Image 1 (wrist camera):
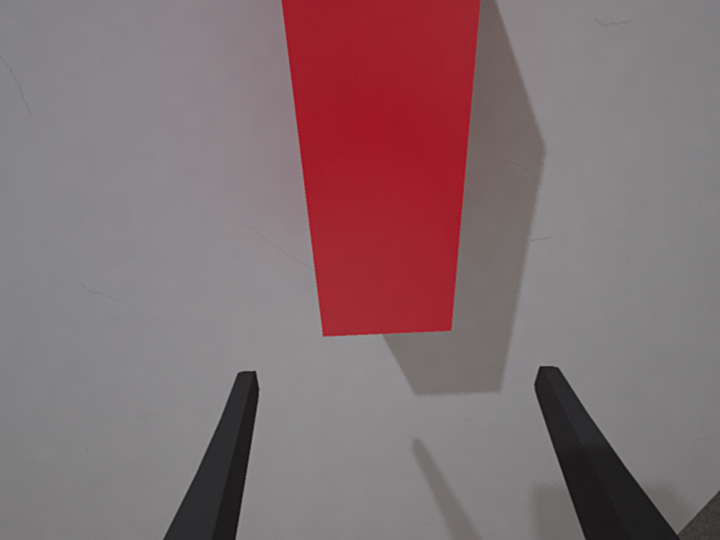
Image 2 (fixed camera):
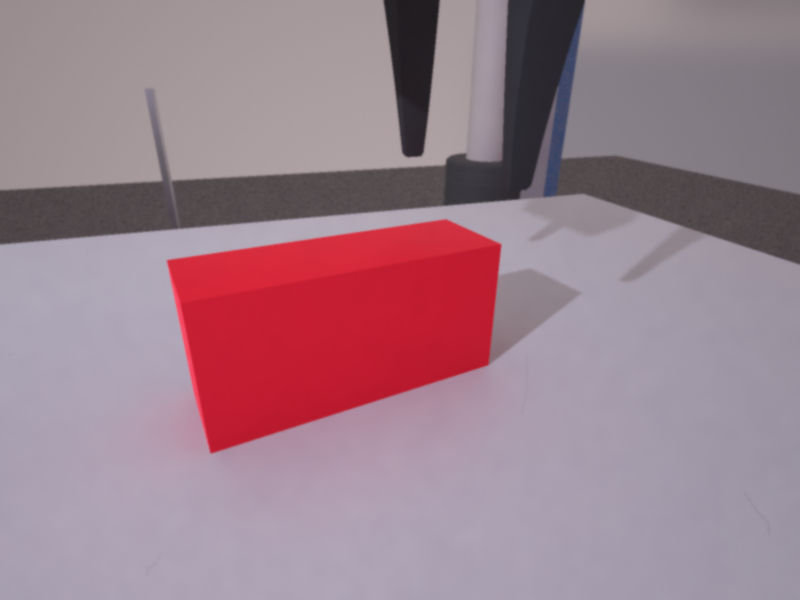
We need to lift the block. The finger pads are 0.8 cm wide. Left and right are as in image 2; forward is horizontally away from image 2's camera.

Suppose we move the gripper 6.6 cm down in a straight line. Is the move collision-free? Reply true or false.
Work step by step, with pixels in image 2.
Path of the gripper's tip: [456, 170] to [447, 324]
Height above the table: 7.8 cm to 1.2 cm
Nothing is in the way.
Answer: true
